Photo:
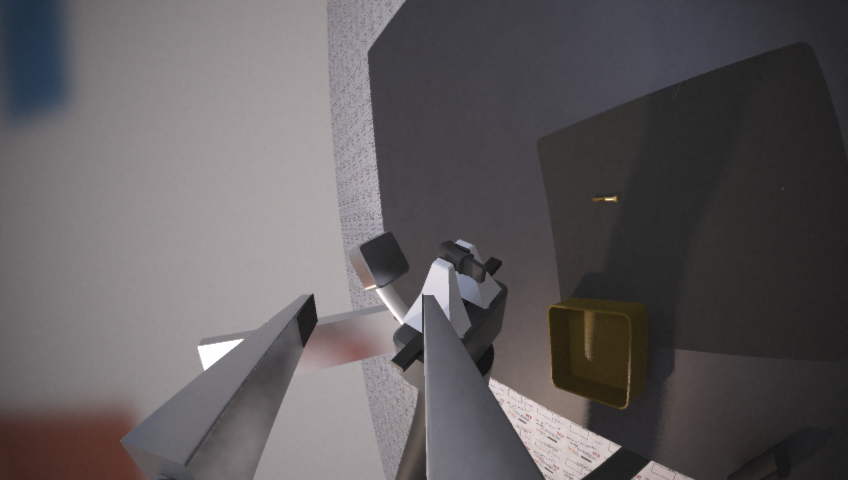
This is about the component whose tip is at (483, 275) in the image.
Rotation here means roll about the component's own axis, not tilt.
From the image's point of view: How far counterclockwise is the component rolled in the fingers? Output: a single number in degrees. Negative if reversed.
-11.0
